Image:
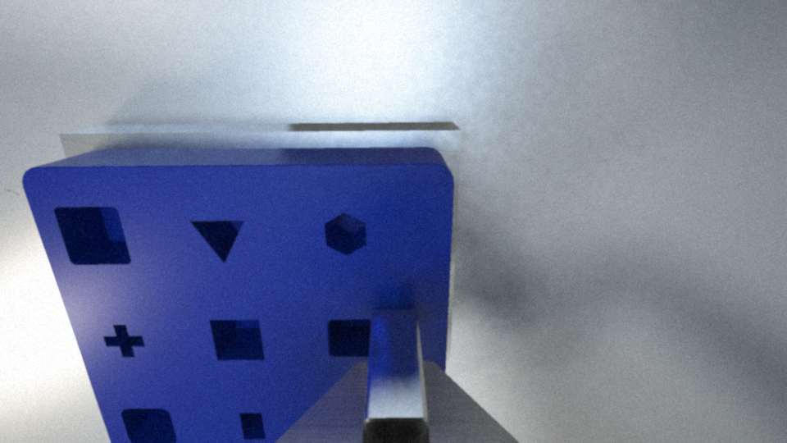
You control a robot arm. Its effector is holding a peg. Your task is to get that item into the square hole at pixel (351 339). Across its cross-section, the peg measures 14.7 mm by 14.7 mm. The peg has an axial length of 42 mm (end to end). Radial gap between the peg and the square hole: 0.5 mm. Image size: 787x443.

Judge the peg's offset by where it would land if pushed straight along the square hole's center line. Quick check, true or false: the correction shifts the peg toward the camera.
False
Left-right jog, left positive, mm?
14 mm
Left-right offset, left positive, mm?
-14 mm
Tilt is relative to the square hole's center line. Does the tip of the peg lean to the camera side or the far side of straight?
It leans to the camera side, by 2°.
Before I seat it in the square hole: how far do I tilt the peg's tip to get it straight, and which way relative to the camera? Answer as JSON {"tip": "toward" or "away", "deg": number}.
{"tip": "away", "deg": 2}
